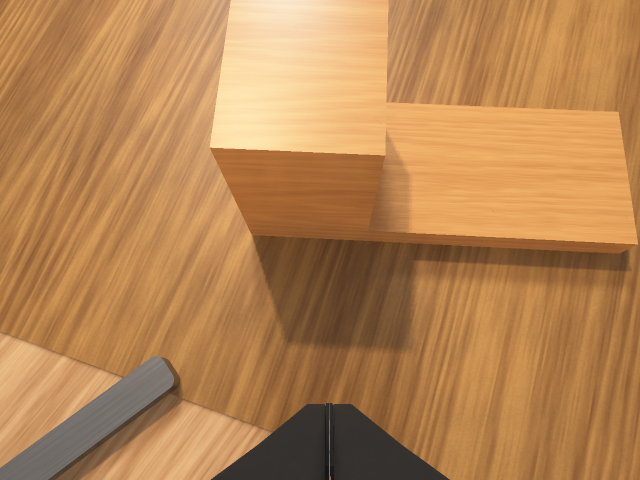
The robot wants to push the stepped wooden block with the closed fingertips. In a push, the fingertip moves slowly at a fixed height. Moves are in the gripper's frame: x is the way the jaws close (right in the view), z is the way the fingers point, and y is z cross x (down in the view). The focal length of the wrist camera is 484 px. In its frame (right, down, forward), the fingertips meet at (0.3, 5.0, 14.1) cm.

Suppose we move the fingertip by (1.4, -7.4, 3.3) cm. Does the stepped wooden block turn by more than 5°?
No
